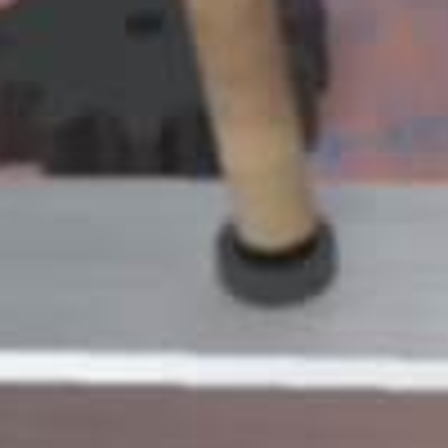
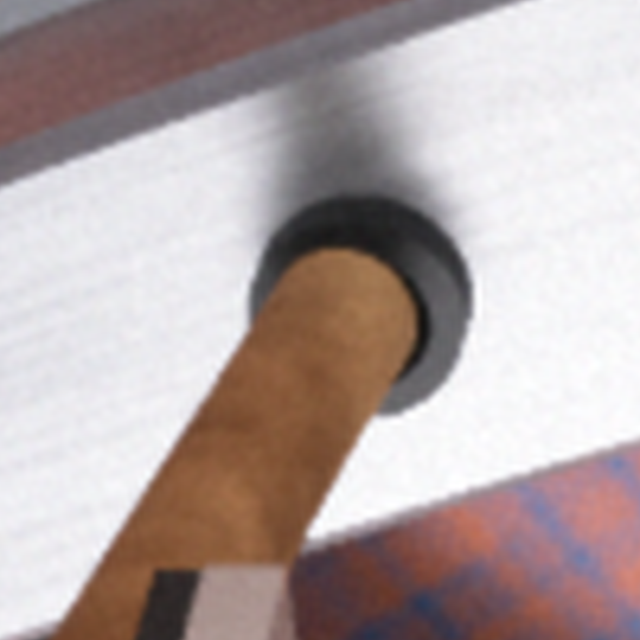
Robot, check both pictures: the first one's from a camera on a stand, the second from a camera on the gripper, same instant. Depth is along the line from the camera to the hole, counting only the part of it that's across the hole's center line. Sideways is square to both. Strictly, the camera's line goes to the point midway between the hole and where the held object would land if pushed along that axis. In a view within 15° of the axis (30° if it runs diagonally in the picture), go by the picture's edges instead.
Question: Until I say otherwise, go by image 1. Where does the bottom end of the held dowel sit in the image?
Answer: (279, 231)

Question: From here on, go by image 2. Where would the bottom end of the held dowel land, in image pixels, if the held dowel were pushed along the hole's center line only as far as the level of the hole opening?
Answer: (352, 302)

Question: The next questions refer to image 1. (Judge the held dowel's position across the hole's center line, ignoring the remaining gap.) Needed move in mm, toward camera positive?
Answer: 1.2 mm

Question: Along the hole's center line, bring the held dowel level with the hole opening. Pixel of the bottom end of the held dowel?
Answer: (279, 235)

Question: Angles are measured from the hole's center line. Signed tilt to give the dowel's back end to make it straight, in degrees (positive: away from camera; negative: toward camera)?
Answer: -3.7°

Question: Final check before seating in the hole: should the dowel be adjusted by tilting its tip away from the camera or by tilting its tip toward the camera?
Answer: It should be adjusted by tilting its tip 3.7° away from the camera.

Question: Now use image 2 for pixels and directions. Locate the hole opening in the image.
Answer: (355, 323)

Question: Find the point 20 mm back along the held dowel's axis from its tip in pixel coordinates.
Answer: (237, 493)

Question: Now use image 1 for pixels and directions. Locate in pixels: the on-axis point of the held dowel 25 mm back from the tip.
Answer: (235, 28)

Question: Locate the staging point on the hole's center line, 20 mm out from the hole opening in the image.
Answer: (264, 88)

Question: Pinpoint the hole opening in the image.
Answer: (275, 243)

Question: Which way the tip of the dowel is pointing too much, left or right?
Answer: It points too much to the right.

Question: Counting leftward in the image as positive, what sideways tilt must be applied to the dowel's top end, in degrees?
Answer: -6.7°

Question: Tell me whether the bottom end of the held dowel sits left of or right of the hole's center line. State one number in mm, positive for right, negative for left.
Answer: 0.5

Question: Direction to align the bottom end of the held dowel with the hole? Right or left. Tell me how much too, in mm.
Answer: Left, 0.5 mm

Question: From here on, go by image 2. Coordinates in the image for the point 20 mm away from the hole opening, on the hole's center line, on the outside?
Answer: (295, 513)

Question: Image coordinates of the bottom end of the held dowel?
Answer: (350, 307)
